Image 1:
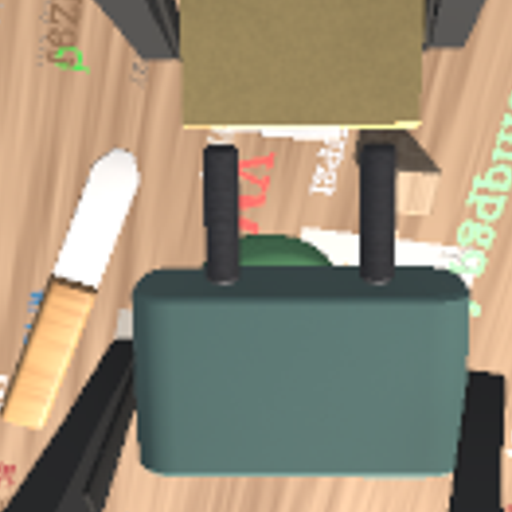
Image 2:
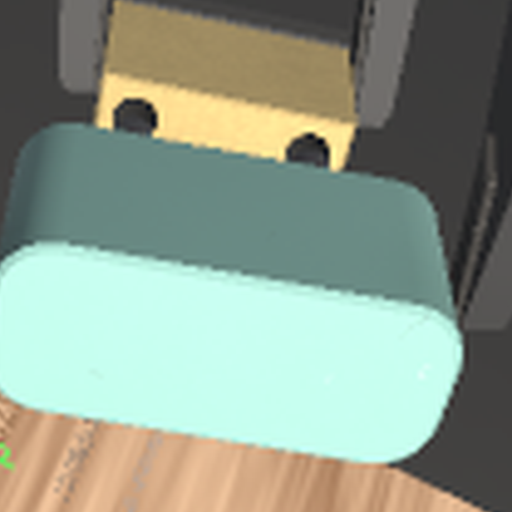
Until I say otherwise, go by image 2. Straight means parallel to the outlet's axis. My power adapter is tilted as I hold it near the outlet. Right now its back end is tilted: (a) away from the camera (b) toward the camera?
b

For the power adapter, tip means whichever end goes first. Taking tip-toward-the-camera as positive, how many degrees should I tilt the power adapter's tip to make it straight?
2 degrees

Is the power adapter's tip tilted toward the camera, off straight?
No.

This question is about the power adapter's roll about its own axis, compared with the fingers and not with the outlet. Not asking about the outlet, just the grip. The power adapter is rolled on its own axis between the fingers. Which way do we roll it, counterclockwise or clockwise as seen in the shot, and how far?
Counterclockwise, 13°

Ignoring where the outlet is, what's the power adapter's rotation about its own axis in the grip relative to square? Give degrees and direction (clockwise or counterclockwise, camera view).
13° clockwise
